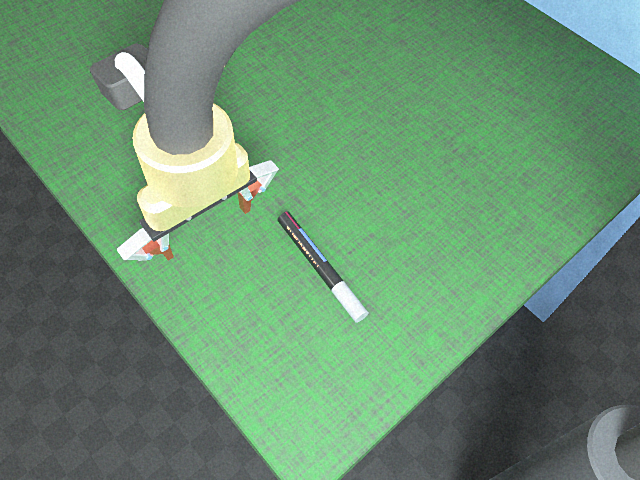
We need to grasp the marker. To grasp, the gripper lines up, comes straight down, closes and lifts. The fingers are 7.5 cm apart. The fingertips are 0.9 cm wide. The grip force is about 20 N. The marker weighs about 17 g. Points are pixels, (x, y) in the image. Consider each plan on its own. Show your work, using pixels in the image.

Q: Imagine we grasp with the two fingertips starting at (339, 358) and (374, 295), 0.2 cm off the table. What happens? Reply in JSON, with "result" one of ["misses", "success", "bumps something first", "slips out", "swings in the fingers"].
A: Way in: clear.
The fingers overlap it by 1.4 cm from their tips.
They meet a corner or a slope.
That's too steep for friction to hold.
Answer: {"result": "slips out"}

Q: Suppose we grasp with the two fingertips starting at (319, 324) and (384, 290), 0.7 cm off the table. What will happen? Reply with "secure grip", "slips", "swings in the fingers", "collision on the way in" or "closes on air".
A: Way in: clear.
The fingers overlap it by 1.0 cm from their tips.
Width at the pads: 1.6 cm
Once gripped, the pads press on it head-on.
Weight: about 17 g
Center of mass: (321, 265), 5.6 cm horizontally from the middle of where it's gripped
The pads can hold that.
Answer: secure grip

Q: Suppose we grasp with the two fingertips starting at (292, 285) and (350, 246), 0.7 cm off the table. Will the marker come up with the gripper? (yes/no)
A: Way in: clear.
The fingers overlap it by 0.9 cm from their tips.
Width at the pads: 1.5 cm
Once gripped, the pads press on it head-on.
Weight: about 17 g
Center of mass: (321, 265), 0.0 cm horizontally from the middle of where it's gripped
The pads can hold that.
Answer: yes

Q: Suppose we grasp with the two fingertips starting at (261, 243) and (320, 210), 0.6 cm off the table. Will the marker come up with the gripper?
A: Way in: clear.
The fingers overlap it by 1.0 cm from their tips.
Width at the pads: 1.5 cm
Once gripped, the pads press on it head-on.
Weight: about 17 g
Center of mass: (321, 265), 5.6 cm horizontally from the middle of where it's gripped
The pads can hold that.
Answer: Yes.

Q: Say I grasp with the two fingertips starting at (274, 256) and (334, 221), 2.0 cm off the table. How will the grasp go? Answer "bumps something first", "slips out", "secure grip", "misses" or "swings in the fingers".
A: Way in: clear.
Between the pads: nothing. They close 0.4 cm short of it.
Answer: misses

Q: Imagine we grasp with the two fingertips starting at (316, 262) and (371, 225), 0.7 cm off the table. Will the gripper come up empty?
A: Way in: a finger hits the marker at (318, 261).
Answer: Yes.
